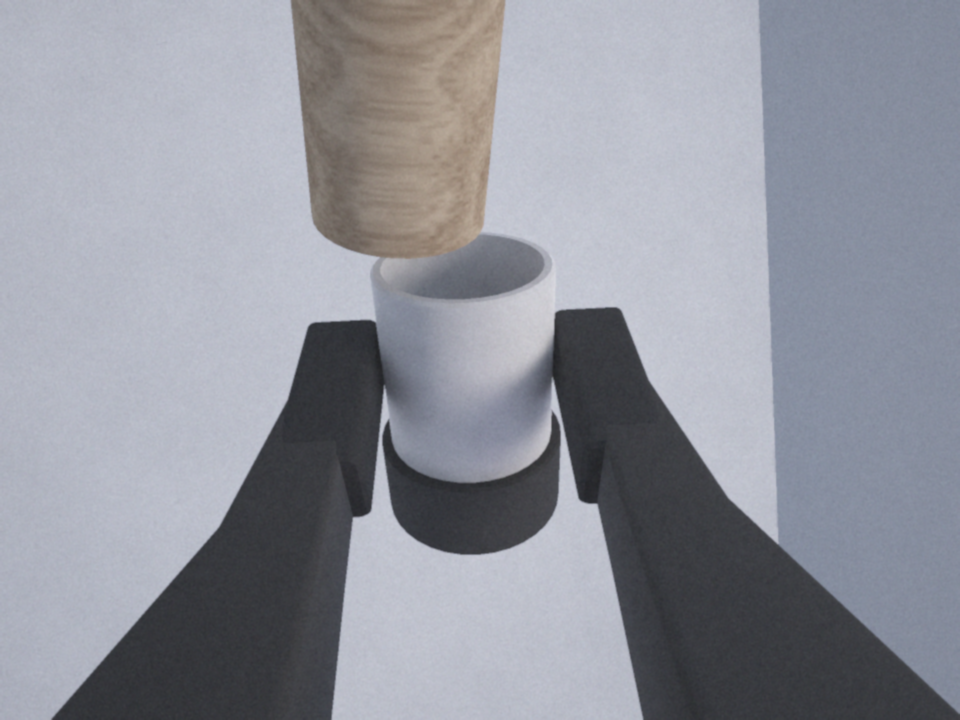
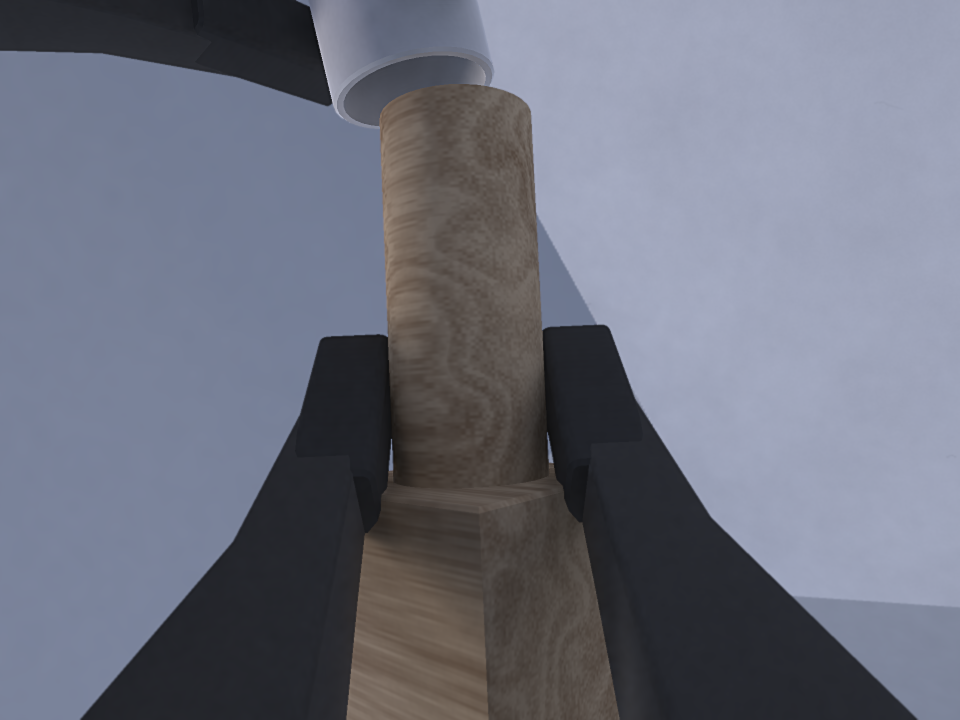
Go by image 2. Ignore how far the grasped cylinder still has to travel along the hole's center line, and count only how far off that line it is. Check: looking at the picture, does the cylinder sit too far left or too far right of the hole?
Too far right

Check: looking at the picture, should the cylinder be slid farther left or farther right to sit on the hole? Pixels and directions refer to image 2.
Farther left

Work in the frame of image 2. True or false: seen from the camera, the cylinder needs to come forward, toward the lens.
False

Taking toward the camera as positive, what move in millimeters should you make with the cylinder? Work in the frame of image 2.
-5.5 mm

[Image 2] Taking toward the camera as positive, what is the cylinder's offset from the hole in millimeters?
5.5 mm

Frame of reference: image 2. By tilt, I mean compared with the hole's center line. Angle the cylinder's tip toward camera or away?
toward

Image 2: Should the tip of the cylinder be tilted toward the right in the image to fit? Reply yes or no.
no

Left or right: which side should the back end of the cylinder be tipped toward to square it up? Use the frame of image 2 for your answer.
Right
